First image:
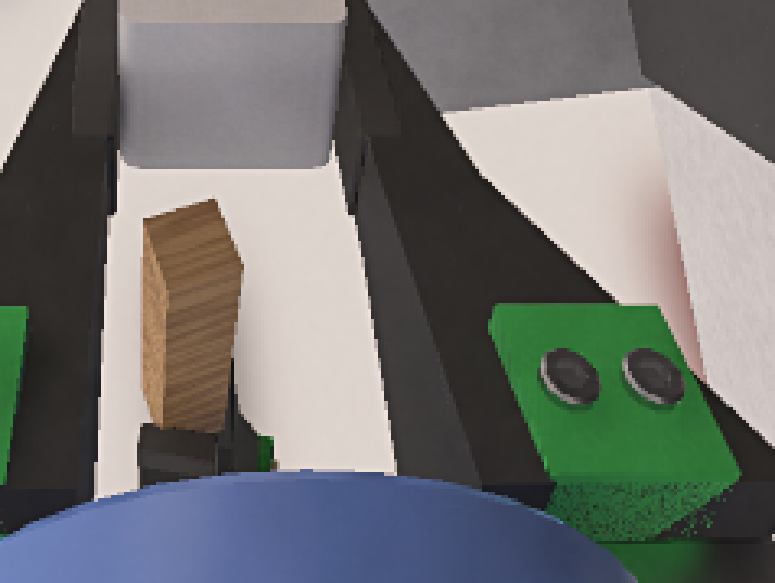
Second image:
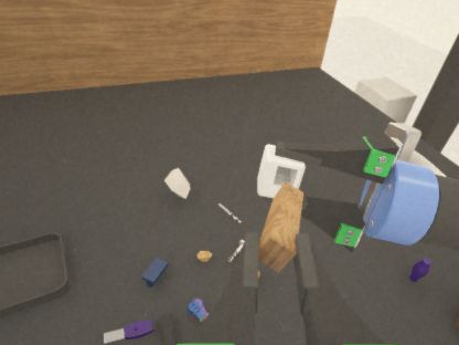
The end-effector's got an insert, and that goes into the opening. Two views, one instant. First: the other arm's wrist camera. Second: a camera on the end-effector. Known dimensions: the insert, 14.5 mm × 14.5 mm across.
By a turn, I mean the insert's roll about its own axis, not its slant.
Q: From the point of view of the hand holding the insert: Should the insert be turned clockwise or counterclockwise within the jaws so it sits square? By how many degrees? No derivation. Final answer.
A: 30 deg counterclockwise
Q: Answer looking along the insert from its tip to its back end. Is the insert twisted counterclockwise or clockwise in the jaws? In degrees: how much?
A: 30 deg counterclockwise
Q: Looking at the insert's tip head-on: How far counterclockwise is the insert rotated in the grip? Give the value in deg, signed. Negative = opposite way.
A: 30
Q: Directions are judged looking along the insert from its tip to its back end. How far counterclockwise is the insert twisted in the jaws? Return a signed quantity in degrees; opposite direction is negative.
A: 30
